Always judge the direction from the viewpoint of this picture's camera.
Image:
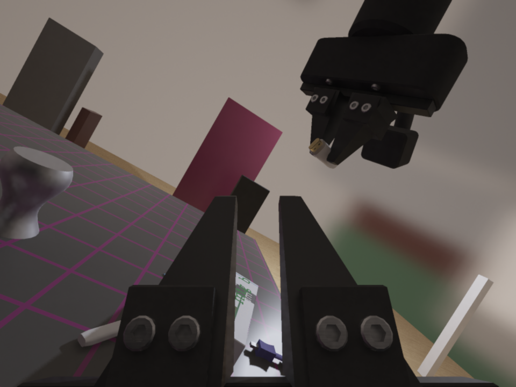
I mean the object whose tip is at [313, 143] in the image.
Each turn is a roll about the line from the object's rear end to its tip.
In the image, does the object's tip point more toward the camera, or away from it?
toward
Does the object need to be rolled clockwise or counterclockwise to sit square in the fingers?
counterclockwise
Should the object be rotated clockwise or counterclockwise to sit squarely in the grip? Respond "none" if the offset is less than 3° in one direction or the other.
counterclockwise
